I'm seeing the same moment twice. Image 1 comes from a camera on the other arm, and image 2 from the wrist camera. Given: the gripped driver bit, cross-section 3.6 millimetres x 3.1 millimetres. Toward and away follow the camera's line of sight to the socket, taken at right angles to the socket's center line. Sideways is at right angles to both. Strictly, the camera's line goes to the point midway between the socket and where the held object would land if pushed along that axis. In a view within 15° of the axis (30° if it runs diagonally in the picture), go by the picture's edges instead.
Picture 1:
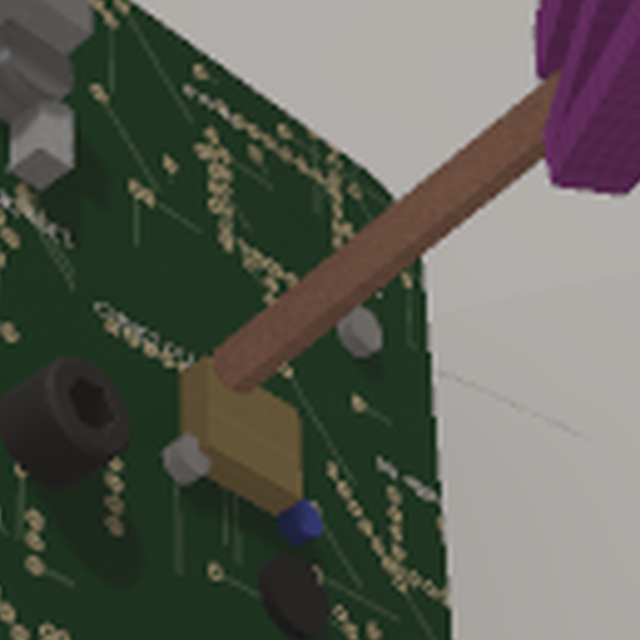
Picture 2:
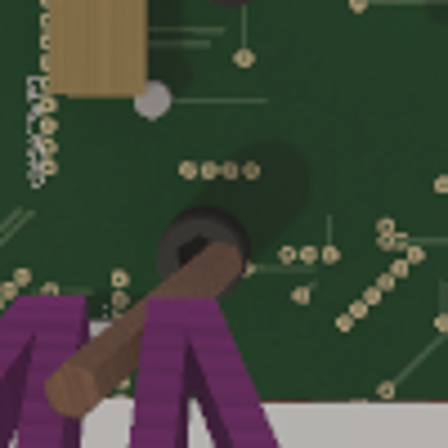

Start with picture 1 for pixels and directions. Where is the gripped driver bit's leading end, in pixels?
(228, 374)

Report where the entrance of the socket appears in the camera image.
(92, 405)

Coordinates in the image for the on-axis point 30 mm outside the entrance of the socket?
(422, 190)

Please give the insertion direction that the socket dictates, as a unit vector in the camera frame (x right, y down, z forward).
[-0.77, 0.35, 0.54]

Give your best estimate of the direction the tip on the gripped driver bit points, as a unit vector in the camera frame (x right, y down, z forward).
[-0.74, 0.47, 0.47]

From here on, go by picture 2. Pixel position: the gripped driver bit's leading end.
(222, 261)

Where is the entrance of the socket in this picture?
(201, 259)

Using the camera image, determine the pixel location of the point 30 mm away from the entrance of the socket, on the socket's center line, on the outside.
(164, 337)

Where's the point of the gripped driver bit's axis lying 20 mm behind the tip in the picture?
(160, 315)

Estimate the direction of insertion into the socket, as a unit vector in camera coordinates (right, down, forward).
[-0.02, 0.07, 1.00]

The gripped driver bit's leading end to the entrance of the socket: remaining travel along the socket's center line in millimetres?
11.0 mm

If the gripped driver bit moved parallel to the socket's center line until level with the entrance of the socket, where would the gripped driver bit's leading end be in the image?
(231, 237)

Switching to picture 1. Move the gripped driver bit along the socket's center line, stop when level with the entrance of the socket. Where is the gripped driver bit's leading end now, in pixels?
(113, 447)

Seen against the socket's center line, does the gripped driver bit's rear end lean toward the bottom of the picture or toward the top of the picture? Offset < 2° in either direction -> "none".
Up

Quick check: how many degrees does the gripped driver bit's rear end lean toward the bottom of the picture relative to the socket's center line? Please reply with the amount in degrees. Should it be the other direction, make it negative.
-6

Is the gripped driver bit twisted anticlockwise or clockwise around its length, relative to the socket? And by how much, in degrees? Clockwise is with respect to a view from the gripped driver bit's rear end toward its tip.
16° anticlockwise

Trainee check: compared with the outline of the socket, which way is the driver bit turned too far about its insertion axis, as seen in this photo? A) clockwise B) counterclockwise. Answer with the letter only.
B

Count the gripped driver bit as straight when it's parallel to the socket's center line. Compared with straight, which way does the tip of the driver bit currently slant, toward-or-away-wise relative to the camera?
Toward the camera

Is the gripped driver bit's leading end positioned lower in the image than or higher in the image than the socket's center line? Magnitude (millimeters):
3.1 mm lower

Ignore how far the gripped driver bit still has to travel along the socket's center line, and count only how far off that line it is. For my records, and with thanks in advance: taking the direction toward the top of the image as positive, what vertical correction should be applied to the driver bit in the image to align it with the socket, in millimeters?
+3.1 mm
